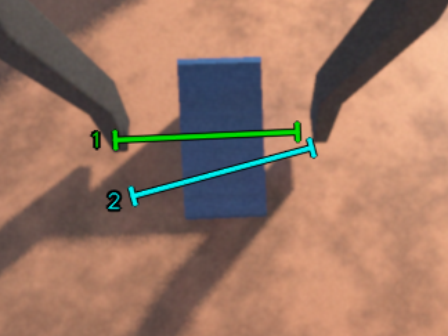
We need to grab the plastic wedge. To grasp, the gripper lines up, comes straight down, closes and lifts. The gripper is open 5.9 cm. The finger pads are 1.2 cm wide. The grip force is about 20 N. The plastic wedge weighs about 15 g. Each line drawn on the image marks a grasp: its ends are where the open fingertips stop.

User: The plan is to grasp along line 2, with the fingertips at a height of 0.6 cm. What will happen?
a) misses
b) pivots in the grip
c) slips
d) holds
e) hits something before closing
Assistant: d
